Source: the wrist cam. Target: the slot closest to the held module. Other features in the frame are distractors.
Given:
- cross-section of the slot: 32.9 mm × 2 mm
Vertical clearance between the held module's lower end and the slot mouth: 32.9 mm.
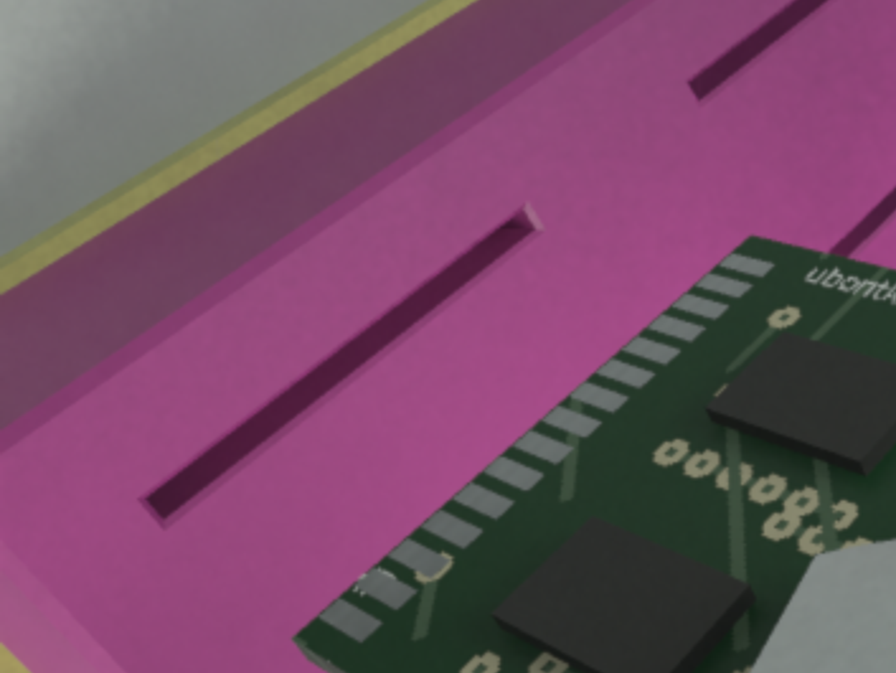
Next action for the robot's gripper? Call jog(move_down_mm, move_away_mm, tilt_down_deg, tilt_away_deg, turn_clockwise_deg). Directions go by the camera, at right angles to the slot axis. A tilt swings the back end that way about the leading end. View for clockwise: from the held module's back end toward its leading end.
jog(-2.4, 5.5, -8, -6, 0)
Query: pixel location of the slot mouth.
x=364, y=349
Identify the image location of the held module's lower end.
x=555, y=419
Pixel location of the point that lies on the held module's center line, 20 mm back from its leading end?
x=829, y=525
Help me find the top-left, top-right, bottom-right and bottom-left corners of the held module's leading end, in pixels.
x=288, y=636, x=748, y=233, x=756, y=254, x=305, y=658
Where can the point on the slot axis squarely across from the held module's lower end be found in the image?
x=646, y=389
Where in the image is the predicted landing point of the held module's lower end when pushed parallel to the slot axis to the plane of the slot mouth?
x=279, y=370
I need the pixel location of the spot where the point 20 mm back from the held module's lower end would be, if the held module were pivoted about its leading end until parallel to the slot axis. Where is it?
x=810, y=463
